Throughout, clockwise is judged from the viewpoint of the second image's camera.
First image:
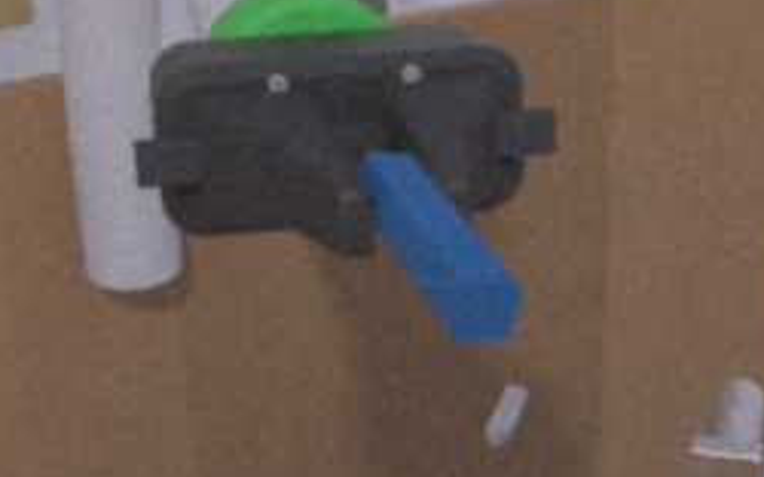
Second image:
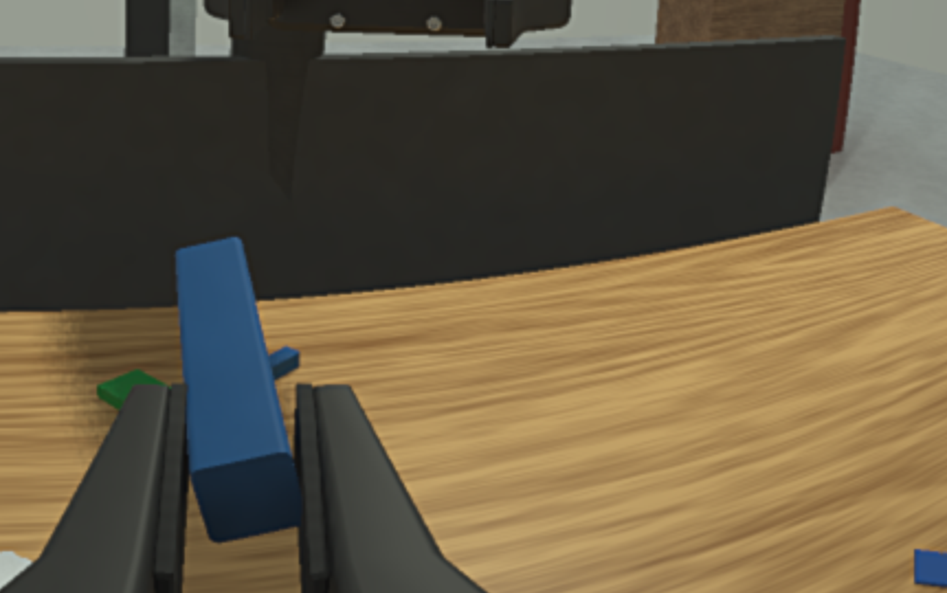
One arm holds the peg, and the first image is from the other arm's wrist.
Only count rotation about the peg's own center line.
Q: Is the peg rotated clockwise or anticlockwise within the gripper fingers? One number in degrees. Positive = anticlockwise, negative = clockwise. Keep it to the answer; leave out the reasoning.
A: +12
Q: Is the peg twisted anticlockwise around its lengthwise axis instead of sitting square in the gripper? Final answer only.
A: Yes
